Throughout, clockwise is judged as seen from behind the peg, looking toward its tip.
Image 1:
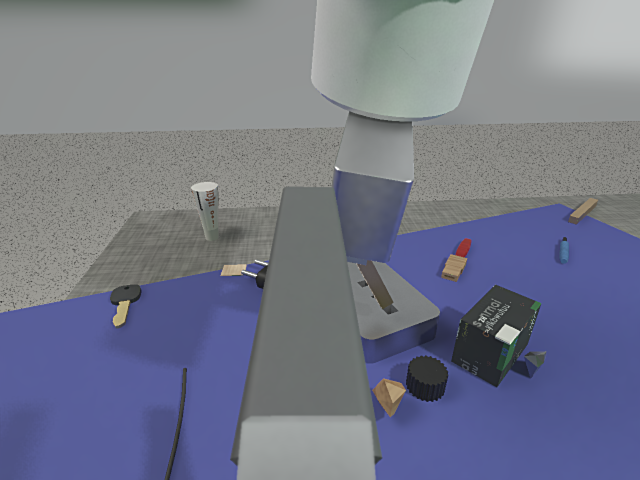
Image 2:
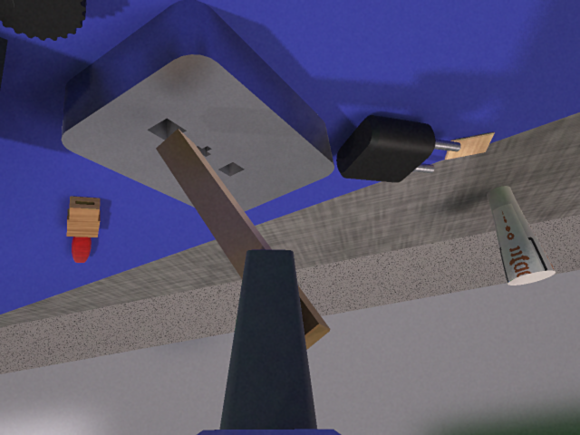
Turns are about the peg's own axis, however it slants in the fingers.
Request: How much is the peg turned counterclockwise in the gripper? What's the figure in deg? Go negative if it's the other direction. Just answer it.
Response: 28
